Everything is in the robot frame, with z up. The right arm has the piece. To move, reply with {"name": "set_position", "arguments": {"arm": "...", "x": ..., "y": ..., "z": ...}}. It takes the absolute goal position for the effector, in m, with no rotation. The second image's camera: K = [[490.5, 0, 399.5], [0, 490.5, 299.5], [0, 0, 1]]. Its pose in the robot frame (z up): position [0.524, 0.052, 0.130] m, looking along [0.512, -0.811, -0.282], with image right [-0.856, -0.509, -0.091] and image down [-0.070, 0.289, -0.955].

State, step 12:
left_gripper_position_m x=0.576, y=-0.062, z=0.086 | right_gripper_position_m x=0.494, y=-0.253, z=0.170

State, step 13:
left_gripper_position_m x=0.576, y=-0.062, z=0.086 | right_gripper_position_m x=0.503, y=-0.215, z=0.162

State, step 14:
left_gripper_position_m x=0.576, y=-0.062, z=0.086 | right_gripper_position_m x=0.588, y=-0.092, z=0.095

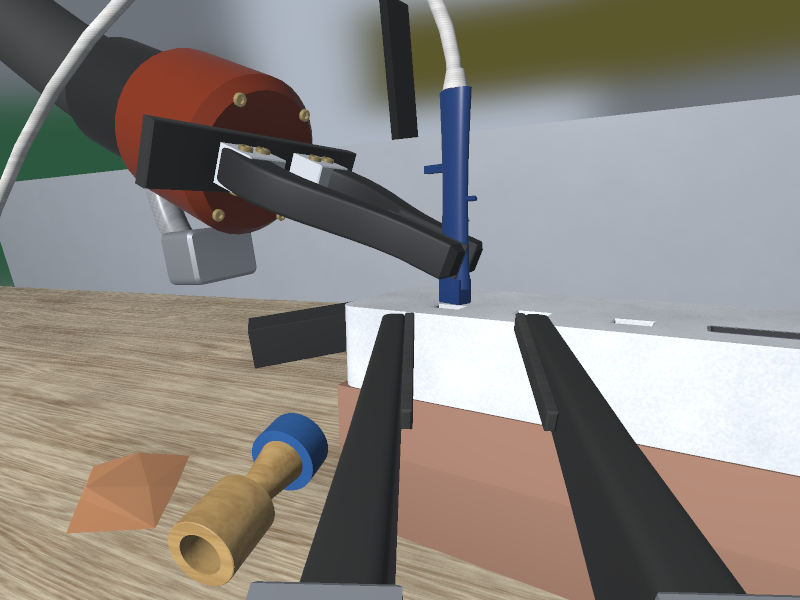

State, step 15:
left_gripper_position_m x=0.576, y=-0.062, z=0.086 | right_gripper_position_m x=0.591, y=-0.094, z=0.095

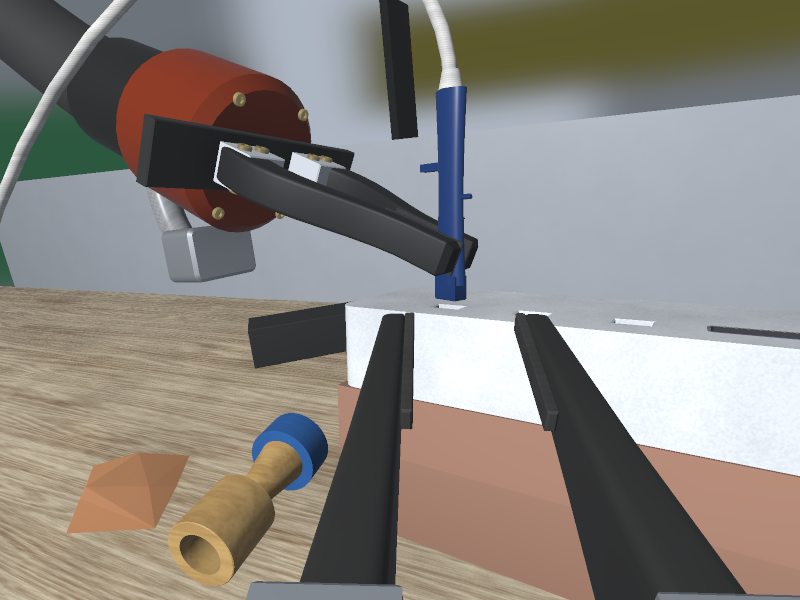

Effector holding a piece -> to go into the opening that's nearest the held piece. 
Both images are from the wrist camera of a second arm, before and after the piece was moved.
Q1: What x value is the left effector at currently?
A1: 0.576
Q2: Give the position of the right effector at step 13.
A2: x=0.503, y=-0.215, z=0.162
